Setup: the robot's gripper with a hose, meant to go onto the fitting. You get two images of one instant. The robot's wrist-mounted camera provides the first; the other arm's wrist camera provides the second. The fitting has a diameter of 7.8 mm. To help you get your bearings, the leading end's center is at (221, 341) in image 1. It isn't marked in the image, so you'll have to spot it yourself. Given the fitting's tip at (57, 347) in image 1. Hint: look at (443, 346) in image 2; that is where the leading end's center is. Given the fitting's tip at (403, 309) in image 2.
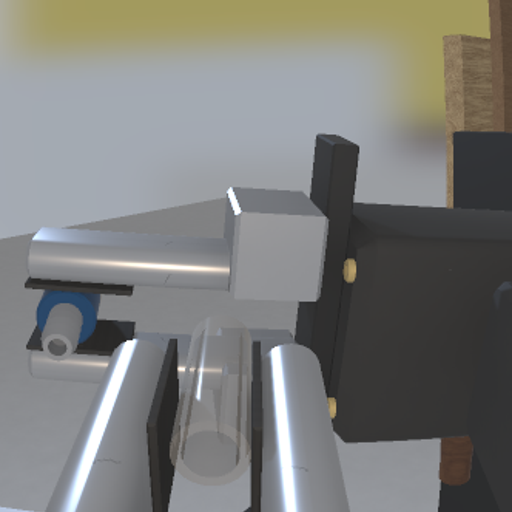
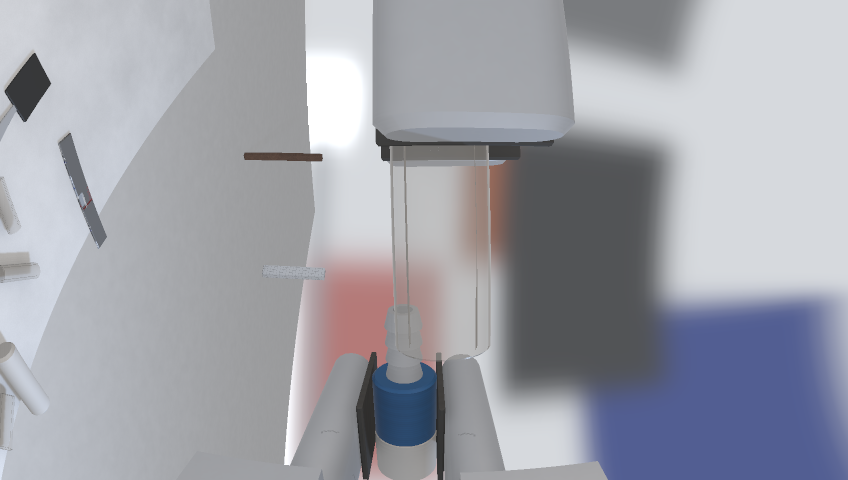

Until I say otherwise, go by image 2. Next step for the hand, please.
Swing the hose's tail end 9° towards the camera, pivoting on its leading end. Move the hose 6 mm left and 32 mm away from the camera. Then push it straight on.
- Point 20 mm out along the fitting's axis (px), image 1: (43, 395)
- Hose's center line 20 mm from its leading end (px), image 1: (216, 394)
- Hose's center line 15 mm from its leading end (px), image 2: (440, 221)
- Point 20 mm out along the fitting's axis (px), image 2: (401, 209)
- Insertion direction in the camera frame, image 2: [0.00, 0.97, 0.23]
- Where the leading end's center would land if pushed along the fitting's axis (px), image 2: (441, 403)
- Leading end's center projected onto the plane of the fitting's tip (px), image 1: (216, 324)
